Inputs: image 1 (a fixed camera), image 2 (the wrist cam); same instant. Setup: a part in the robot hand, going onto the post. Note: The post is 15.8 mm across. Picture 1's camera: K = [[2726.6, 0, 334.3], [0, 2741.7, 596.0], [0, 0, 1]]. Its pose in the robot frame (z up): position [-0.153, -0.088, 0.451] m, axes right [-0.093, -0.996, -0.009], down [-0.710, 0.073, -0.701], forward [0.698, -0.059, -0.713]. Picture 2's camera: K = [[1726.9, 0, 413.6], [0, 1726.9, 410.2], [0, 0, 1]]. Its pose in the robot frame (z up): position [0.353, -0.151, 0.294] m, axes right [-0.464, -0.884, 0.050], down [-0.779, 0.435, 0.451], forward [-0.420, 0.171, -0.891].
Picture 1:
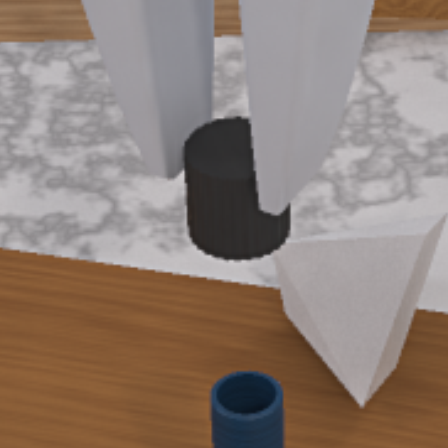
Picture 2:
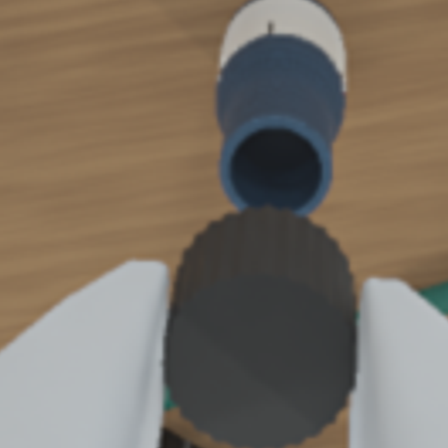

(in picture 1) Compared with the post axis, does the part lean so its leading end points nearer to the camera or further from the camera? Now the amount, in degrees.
0 degrees
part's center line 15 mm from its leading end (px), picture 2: (261, 344)
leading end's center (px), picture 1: (239, 228)
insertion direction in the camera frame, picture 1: [0.01, 0.70, 0.71]
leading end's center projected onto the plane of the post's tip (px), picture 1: (246, 392)
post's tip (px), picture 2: (275, 171)
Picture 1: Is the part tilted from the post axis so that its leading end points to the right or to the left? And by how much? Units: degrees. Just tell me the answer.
0 degrees
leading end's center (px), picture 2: (265, 291)
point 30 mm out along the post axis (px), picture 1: (241, 283)
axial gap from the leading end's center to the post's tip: 43.8 mm
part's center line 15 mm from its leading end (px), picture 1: (237, 168)
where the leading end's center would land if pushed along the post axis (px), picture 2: (273, 168)
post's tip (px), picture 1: (246, 393)
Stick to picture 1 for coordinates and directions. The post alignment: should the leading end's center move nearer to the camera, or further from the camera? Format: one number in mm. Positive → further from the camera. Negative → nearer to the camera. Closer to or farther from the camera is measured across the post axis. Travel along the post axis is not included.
-0.6
